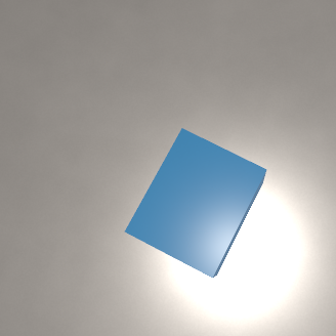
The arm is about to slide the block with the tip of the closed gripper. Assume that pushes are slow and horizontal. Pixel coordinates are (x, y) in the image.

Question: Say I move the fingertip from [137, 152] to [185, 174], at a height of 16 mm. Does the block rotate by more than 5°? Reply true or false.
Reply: true
